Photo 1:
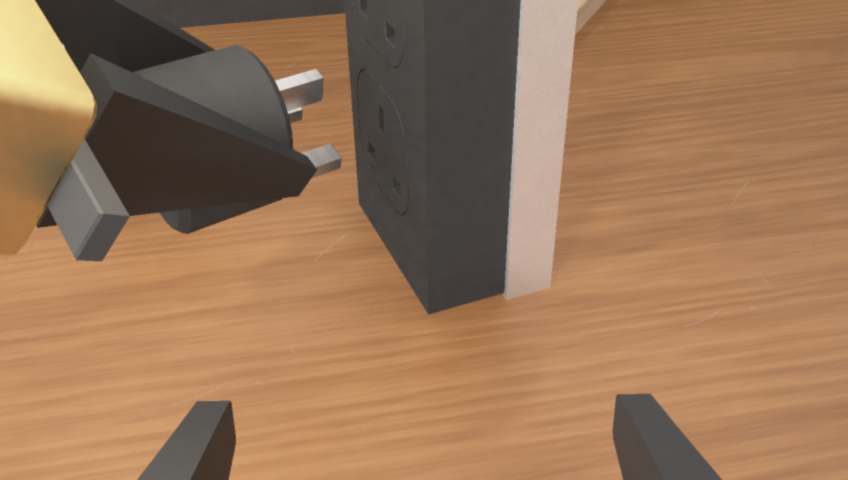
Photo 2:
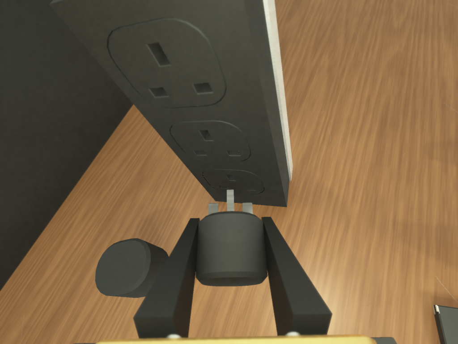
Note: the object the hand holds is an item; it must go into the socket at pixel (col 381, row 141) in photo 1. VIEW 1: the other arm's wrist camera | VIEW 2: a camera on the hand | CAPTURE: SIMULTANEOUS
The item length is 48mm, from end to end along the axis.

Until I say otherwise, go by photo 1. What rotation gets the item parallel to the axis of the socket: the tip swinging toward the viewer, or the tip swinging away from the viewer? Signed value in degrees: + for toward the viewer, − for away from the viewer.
11.3
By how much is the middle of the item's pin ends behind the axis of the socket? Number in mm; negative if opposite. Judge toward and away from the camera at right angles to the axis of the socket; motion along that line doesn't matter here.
-16.8
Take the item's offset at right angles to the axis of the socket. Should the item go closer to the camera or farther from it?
Farther
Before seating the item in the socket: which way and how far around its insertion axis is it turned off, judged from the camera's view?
clockwise 15.9°
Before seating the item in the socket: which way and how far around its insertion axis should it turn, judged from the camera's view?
counterclockwise 15.9°
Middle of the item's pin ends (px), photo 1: (318, 105)
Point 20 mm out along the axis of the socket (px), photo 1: (318, 155)
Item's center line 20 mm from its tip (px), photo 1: (253, 126)
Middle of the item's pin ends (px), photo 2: (230, 197)
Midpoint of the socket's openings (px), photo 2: (233, 182)
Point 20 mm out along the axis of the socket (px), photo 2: (228, 207)
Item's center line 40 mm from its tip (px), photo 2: (231, 265)
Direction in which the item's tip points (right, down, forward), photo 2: [-0.02, -0.86, 0.52]
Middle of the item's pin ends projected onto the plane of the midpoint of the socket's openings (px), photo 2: (236, 169)
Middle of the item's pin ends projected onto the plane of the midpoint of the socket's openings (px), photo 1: (388, 91)
